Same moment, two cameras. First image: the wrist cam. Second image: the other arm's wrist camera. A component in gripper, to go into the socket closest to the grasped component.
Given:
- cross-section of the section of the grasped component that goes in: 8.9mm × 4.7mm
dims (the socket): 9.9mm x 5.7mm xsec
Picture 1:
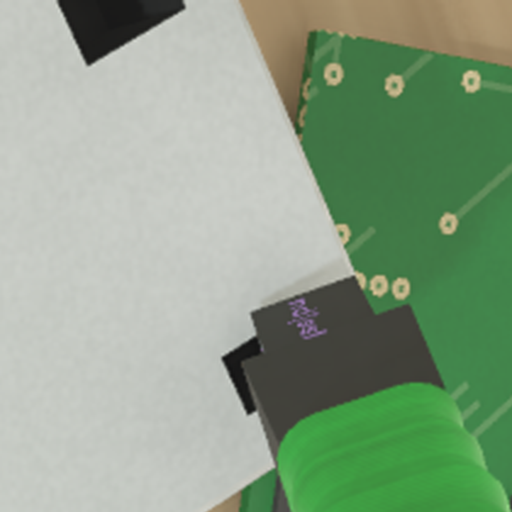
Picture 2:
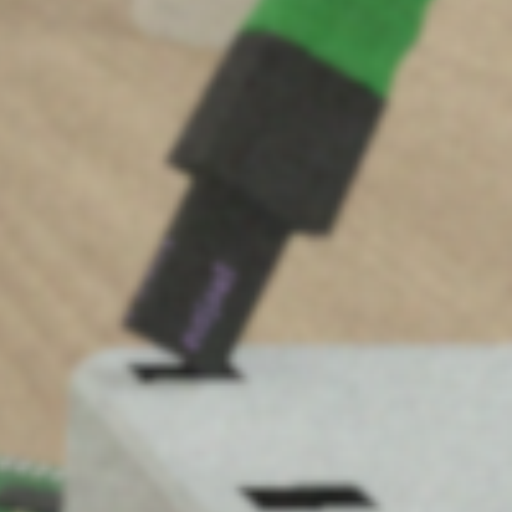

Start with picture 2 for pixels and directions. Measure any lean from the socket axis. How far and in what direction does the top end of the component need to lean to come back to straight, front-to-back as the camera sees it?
20° toward the camera

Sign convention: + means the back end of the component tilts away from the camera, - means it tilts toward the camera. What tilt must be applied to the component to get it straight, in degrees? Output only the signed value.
-20

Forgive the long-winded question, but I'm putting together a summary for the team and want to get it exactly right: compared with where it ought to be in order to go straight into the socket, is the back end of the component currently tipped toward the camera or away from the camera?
Away

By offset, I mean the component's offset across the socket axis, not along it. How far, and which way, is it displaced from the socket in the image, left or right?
2 mm left

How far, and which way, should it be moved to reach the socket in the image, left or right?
2 mm right

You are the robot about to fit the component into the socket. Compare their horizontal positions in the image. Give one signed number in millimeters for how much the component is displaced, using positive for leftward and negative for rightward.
+2 mm

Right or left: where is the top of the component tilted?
right

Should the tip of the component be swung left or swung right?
It should be swung right.

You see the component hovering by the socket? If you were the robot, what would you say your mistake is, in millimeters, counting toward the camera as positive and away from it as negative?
+3 mm
